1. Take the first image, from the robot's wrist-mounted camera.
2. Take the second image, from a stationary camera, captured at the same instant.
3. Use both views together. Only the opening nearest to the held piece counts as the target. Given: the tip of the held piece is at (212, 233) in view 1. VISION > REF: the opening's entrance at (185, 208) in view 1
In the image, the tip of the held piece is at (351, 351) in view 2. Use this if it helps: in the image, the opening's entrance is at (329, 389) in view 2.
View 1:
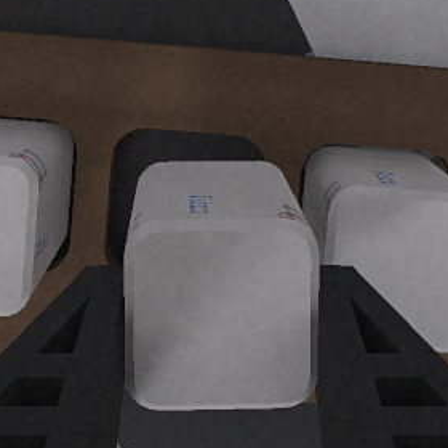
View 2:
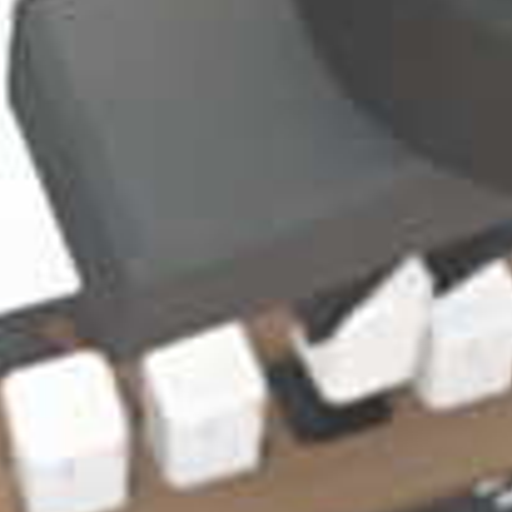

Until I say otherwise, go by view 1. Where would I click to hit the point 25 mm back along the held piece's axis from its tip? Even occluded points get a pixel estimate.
(220, 303)

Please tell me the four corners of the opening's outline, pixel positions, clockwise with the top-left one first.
(113, 125), (269, 138), (255, 291), (101, 279)

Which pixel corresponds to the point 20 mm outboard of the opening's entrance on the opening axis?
(180, 248)

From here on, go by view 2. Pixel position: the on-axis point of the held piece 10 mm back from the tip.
(357, 322)

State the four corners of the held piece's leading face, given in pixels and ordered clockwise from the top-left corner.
(291, 330), (370, 302), (412, 373), (331, 403)

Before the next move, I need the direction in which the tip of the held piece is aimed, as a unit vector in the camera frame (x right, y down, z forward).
[-0.04, 0.71, 0.70]

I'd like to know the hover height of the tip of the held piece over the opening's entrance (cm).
1.1 cm

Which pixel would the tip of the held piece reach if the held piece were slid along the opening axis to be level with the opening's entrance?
(347, 384)

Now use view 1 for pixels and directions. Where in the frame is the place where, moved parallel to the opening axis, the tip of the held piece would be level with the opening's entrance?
(212, 212)

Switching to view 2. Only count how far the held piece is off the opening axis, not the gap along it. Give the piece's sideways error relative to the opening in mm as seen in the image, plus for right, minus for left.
+3 mm

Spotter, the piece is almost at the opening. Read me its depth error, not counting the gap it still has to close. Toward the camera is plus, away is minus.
-2 mm

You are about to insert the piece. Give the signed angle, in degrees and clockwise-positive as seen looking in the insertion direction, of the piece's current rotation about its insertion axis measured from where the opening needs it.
-5°

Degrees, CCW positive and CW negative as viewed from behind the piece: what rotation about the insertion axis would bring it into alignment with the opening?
-5°
